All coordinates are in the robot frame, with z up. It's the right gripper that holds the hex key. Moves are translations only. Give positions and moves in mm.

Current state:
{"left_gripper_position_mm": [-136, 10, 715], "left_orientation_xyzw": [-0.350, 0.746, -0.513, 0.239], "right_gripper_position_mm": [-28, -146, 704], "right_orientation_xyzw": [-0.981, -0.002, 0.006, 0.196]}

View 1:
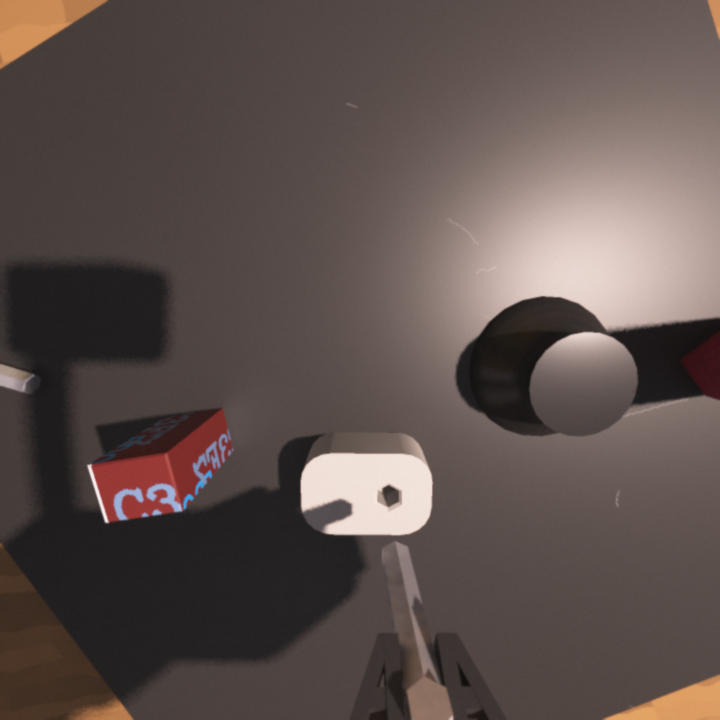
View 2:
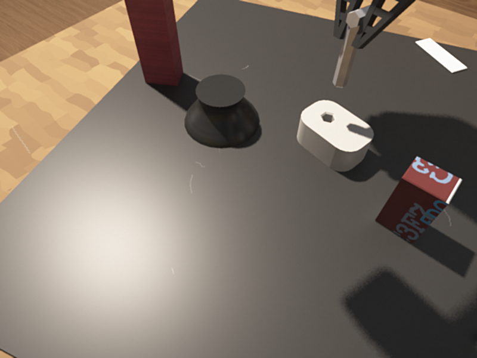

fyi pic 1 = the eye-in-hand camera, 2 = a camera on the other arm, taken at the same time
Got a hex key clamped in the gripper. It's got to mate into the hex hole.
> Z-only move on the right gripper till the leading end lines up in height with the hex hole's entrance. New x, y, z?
[-28, -146, 677]
